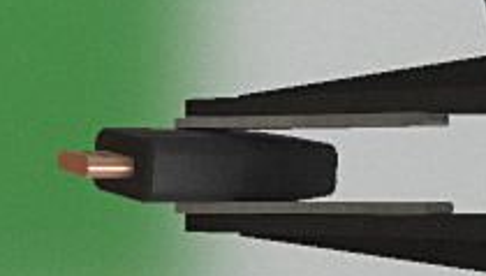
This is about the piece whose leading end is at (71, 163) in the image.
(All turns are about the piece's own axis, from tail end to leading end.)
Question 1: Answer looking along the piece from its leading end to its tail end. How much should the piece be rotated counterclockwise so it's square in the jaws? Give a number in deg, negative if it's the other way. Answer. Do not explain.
8
